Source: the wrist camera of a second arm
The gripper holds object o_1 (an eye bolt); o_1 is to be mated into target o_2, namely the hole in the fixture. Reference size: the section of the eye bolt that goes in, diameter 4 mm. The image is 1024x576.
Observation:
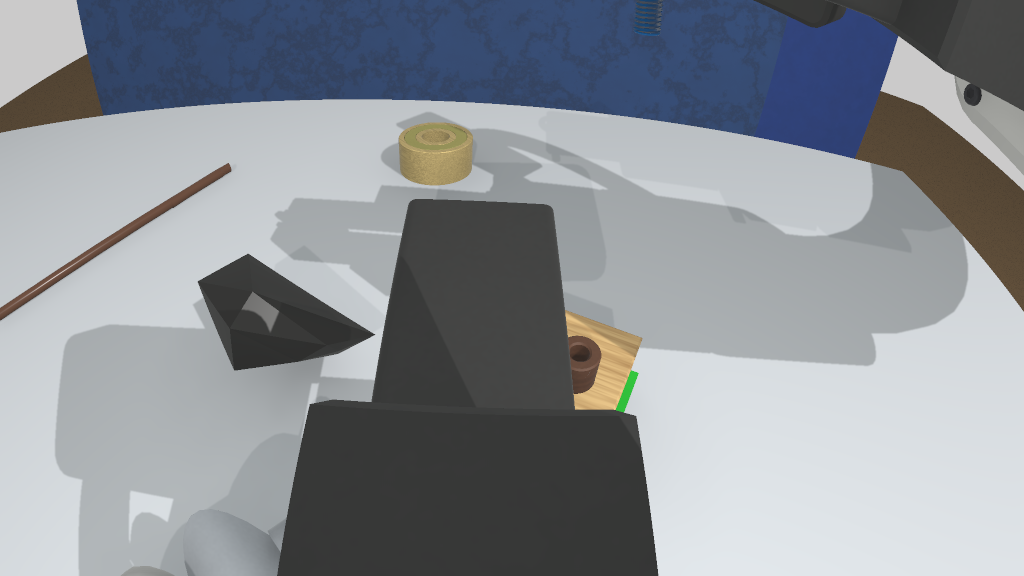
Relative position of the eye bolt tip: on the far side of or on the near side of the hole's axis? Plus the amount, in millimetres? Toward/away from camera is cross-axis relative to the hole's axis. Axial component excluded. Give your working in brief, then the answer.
Tip at (646, 32), hole at (579, 352)
Gap along the axis ≈ 67.3 mm
Pushed straight in, it lands at (586, 337)
Its miss has a component of 15.5 px to the far side
Scale that way ≈ 3.58 px/mm
Offset = 15.5 / 3.58 = 4.3 mm
So: far side, 4.3 mm
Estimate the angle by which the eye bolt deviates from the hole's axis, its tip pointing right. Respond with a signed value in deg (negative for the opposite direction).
4
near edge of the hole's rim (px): (577, 360)
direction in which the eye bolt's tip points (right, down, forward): [0.03, 0.72, 0.70]
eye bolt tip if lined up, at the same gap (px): (639, 40)
